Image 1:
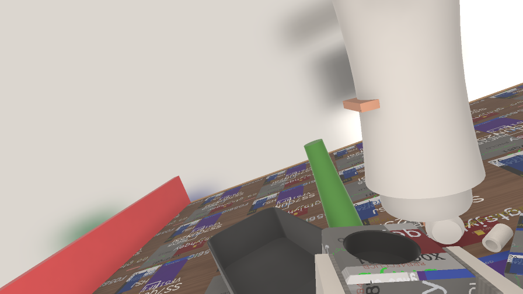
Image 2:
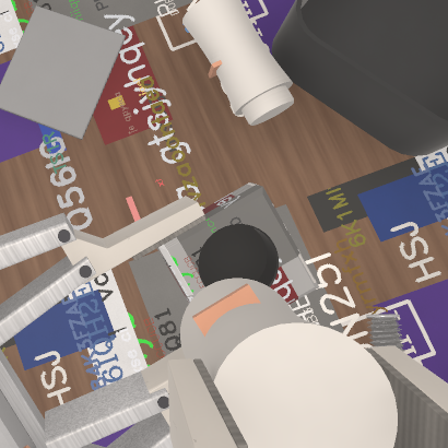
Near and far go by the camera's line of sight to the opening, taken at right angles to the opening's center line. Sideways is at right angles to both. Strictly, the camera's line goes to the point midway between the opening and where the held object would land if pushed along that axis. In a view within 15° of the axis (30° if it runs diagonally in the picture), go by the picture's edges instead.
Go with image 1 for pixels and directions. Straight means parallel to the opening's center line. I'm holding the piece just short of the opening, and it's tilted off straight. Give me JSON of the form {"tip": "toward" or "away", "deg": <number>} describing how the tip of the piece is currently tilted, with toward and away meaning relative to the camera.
{"tip": "away", "deg": 7}

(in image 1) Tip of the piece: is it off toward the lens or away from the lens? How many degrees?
Away from the lens, 7°

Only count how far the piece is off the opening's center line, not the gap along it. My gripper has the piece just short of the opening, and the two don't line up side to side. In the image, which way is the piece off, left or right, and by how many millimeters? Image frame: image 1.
Right, 15 mm

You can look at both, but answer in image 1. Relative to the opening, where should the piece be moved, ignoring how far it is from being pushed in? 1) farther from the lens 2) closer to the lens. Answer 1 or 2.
1

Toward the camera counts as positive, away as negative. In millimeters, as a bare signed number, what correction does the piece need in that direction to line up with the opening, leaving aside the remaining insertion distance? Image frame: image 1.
-10

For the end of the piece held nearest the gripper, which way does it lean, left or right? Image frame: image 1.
left

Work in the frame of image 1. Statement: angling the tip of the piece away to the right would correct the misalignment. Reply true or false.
false
